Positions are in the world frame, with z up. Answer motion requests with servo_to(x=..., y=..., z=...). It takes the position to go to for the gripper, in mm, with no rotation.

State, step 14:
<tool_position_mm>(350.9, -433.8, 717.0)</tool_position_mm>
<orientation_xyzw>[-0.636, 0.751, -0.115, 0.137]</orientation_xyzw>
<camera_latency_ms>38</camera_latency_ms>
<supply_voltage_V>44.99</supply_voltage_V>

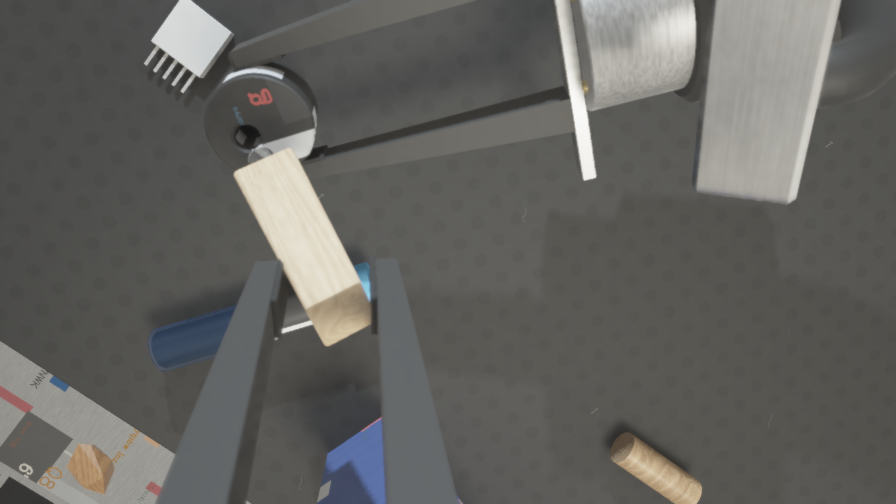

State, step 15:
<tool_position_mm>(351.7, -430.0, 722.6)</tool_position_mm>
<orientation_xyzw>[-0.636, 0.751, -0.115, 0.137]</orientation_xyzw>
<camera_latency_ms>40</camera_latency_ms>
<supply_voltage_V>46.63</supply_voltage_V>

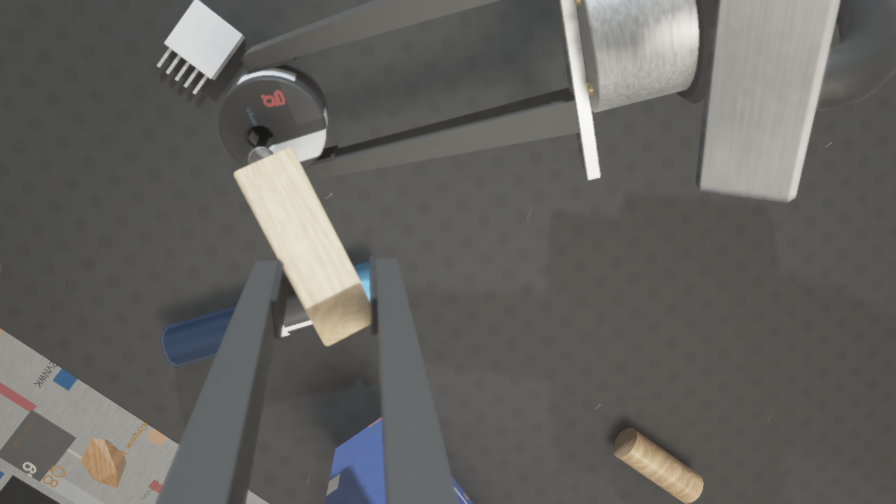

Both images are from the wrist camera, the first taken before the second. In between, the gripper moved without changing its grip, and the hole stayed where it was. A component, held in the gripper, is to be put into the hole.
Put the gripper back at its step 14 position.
servo_to(x=350.9, y=-433.8, z=717.0)
